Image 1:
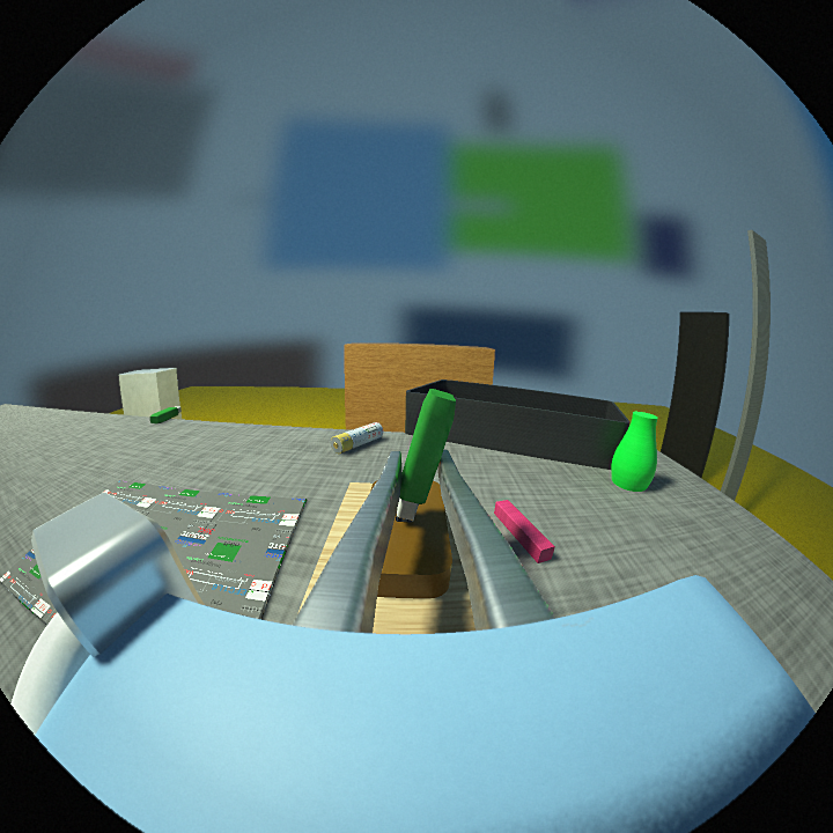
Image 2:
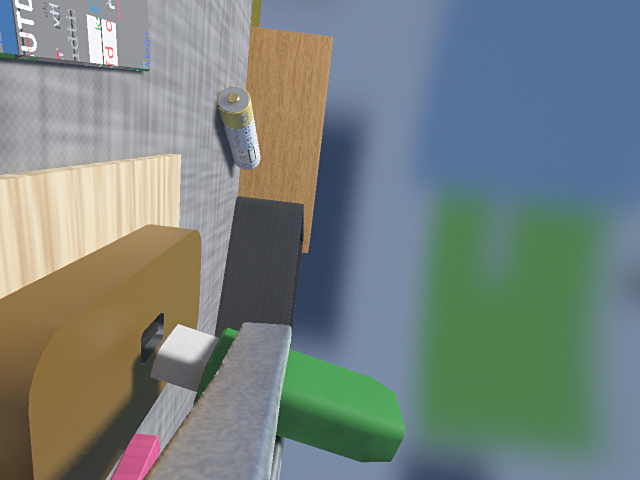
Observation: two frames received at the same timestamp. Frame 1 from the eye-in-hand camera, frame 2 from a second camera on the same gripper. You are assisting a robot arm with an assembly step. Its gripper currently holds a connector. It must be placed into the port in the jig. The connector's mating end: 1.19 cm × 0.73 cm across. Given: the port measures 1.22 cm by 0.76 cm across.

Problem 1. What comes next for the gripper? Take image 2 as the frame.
Swing the connector's tail end 11.8° toward the top of the picture and 7.9° nearer to the camera, pivoting on its leading end. Move the connector 2.3 mm toward the top of the picture and 3.2 mm further from the camera. Then slide it straight in.
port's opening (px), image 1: (404,514)
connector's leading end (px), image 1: (405,511)
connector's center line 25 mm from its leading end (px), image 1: (422,459)
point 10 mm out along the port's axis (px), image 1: (405,494)
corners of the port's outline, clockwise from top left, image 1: (397,506), (413,507), (413,522), (395,521)
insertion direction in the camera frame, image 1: [-0.03, 0.96, 0.26]
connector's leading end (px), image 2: (164,348)
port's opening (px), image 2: (153,336)
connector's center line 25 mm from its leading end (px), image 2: (276,386)
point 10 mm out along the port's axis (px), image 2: (198,341)
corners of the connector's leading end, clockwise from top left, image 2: (178,321), (169,349), (148,379), (157,348)
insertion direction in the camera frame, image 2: [-0.99, -0.12, -0.01]
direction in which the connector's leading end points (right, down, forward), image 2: [-0.93, -0.35, -0.09]
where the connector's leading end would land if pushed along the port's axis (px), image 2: (145,346)
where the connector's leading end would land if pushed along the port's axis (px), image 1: (405,519)
